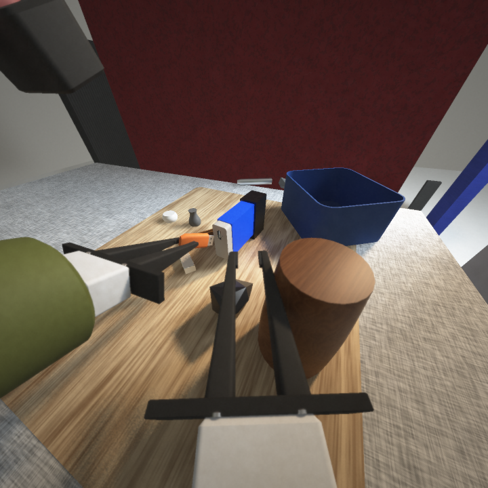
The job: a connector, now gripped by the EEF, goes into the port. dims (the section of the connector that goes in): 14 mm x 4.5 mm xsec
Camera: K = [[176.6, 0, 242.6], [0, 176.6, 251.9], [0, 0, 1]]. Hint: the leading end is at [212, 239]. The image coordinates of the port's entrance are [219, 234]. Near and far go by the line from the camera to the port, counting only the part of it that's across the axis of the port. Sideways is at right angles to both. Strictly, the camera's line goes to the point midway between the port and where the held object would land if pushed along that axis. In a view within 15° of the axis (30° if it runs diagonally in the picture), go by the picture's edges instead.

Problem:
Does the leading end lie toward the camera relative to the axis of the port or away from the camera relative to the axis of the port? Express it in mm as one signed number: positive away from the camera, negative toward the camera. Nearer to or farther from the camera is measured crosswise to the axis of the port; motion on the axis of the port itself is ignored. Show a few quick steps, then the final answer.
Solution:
Leading end at [212, 239], port at [219, 234]
Gap along the axis ≈ 10.3 mm
Pushed straight in, it lands at [217, 236]
Its miss has a component of 2.3 px away from the camera
Scale that way ≈ 0.44 px/mm
Offset = 2.3 / 0.44 = 5.2 mm
Final answer: 5.2
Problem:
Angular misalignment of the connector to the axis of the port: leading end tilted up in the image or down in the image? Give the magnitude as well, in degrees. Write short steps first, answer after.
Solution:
Leading end at [212, 239]
30 mm back along its center line: [191, 241]
If it were straight, that would be at [197, 252]
The difference has a component of 12.8 px up in the image
At about 0.82 px/mm, that's 12.8 / 0.82 = 15.6 mm
Its tail end leans asin(15.6 / 30) = 31° that way, so its leading end points down in the image
Final answer: 31° down
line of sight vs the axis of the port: 52°
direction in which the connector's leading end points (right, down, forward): [0.74, -0.09, 0.67]
